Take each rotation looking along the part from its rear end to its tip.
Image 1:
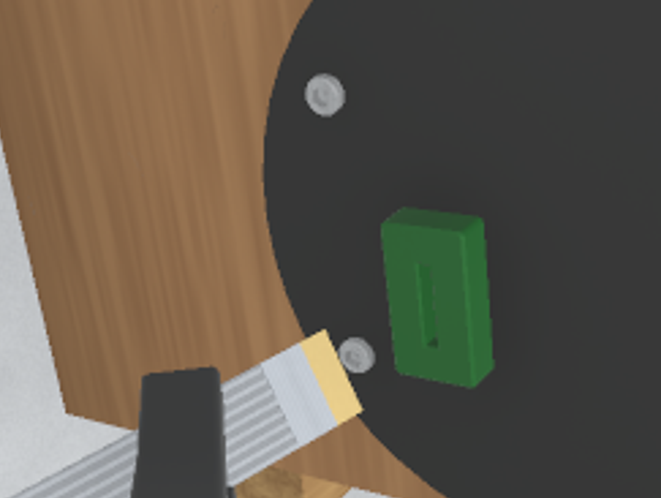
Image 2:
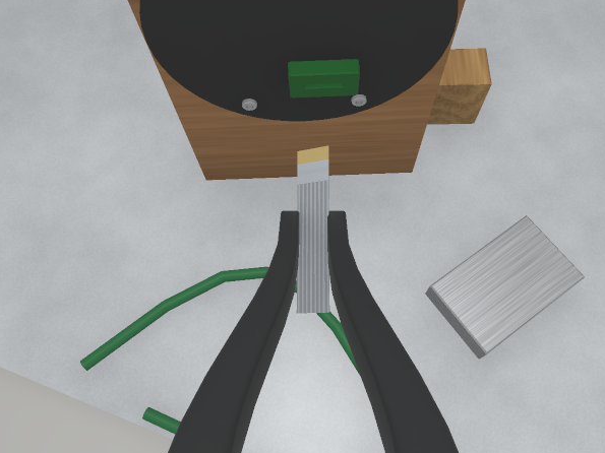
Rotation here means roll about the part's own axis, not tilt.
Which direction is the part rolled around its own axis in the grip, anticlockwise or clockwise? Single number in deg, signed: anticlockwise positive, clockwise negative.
29
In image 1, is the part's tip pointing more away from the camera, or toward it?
Away
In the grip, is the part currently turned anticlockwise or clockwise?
Anticlockwise
